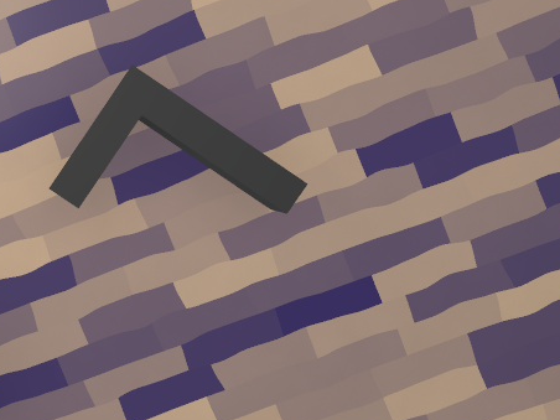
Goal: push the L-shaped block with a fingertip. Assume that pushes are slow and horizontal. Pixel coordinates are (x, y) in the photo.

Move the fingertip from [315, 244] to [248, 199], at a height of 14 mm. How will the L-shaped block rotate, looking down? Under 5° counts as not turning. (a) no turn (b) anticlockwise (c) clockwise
a
